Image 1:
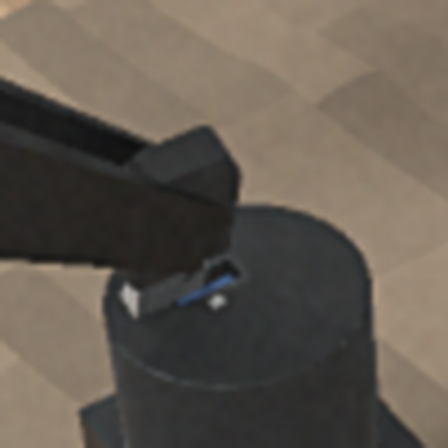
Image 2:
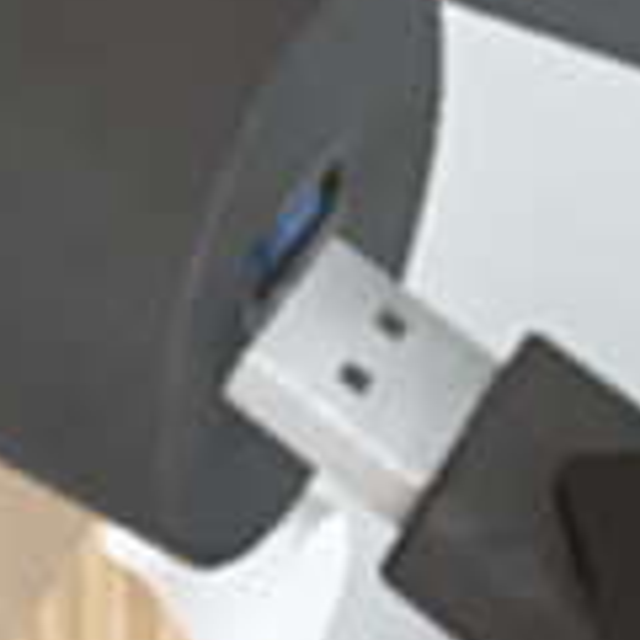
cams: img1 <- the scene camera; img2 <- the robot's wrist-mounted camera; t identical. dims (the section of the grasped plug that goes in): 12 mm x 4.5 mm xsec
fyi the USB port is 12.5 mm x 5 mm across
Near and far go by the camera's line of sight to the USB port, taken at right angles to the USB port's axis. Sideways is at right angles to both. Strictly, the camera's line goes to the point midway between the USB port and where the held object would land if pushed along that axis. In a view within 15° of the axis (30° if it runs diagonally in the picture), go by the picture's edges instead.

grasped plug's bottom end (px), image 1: (163, 292)
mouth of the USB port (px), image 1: (201, 283)
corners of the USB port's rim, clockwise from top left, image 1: (158, 290), (228, 258), (244, 276), (173, 308)
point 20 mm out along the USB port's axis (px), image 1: (188, 183)
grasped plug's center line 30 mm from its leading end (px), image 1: (178, 183)
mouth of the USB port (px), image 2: (297, 231)
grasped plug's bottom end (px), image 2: (277, 310)
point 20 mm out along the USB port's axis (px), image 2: (618, 370)
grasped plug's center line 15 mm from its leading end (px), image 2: (499, 481)
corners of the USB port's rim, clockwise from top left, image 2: (342, 147), (338, 209), (251, 320), (254, 255)
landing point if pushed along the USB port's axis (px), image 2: (248, 297)
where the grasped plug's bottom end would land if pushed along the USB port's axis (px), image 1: (164, 301)
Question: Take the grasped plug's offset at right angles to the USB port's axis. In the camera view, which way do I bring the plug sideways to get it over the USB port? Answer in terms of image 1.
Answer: To the right
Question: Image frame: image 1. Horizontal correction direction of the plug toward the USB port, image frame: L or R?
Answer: R
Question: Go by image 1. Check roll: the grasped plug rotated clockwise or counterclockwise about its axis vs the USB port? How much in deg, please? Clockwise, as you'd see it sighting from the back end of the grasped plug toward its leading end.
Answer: 0°
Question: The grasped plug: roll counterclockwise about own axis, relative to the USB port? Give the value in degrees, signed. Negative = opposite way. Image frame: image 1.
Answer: 0
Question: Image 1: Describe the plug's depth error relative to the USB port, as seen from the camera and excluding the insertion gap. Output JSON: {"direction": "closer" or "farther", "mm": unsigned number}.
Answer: {"direction": "closer", "mm": 3.0}
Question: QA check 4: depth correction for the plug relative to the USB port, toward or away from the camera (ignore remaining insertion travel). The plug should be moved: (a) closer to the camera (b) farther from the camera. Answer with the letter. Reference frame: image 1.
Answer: b
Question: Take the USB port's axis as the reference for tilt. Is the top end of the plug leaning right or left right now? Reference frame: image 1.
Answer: Right
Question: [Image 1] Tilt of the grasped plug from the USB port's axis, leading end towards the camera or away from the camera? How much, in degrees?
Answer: away, 18°
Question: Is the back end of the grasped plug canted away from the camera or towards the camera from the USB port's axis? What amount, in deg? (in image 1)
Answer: towards, 18°
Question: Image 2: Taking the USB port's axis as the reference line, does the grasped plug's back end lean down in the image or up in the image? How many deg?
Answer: down, 14°
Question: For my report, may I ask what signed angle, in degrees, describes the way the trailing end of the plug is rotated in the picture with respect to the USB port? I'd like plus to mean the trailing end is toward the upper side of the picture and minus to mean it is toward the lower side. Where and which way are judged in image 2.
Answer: -14°
